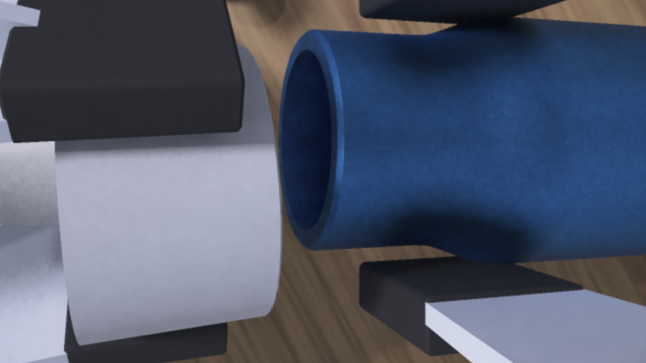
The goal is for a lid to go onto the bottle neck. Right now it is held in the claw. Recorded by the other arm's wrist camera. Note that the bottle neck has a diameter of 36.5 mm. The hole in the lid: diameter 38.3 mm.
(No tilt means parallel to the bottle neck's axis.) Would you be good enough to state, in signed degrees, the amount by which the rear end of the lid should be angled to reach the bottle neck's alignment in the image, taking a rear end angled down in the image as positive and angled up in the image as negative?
-4°

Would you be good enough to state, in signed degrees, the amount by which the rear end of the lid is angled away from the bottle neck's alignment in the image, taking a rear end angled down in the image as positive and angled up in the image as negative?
+4°

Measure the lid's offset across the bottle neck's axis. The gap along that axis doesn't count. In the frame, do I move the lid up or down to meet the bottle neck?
up

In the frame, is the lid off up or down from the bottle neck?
down
